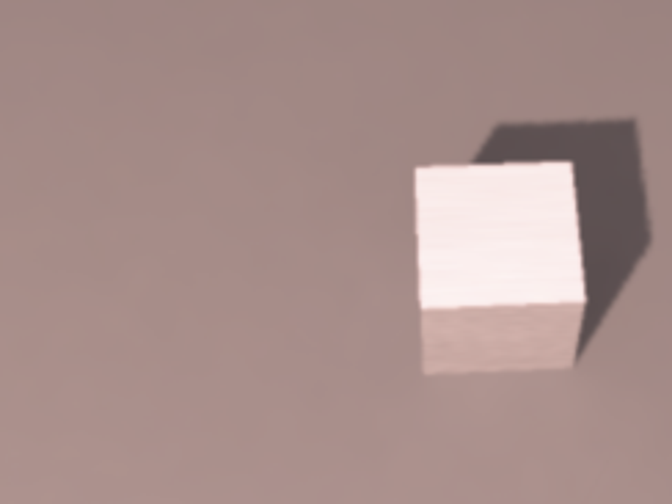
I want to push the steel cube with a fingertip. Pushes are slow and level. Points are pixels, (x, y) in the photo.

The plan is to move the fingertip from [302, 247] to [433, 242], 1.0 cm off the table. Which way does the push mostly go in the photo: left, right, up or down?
right

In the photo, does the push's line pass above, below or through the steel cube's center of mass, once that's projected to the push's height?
Above it

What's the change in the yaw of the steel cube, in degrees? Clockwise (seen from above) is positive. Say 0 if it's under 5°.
19
